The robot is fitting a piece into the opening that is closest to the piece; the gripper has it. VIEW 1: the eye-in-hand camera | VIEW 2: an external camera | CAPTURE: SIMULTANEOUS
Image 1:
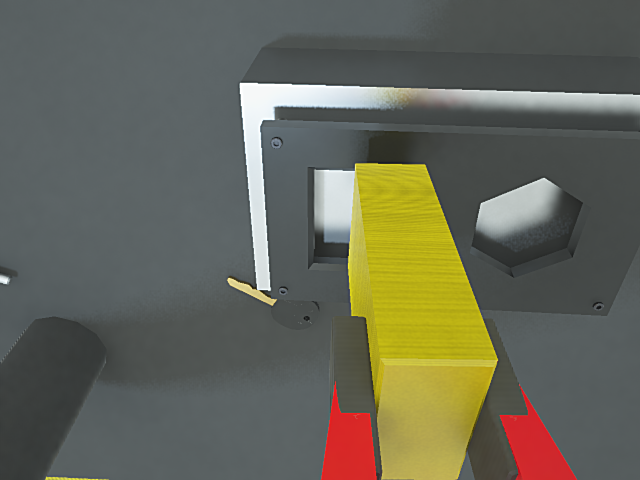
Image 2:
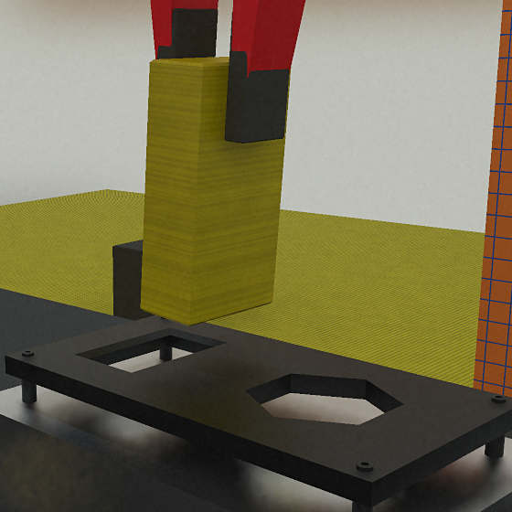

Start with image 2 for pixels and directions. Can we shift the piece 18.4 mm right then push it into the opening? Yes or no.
No. That move goes the wrong way. Swing the piece's tail end 3° left and 3° farther from the camera, pivoting on its tip. Shift the piece 18.4 mm left. Then push it straight in.

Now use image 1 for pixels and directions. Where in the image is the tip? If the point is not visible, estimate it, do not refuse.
[383, 217]

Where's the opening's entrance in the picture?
[343, 223]

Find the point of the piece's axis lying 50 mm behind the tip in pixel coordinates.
[403, 323]

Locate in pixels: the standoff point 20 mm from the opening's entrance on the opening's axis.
[342, 255]

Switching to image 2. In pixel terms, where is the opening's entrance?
[152, 348]

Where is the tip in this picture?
[207, 307]

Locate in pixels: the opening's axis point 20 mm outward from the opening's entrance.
[151, 291]

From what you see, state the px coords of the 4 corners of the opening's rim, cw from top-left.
[82, 354], [170, 329], [219, 342], [131, 369]

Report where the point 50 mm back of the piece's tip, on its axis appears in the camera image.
[216, 158]

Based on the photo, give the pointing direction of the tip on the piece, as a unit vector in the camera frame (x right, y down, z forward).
[-0.02, 0.96, 0.29]

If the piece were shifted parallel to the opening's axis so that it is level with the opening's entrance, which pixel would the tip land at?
[206, 348]

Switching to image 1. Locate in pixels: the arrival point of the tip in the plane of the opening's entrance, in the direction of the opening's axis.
[382, 195]

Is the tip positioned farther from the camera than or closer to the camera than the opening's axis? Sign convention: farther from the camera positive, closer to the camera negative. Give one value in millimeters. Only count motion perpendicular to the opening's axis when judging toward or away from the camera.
-11.7
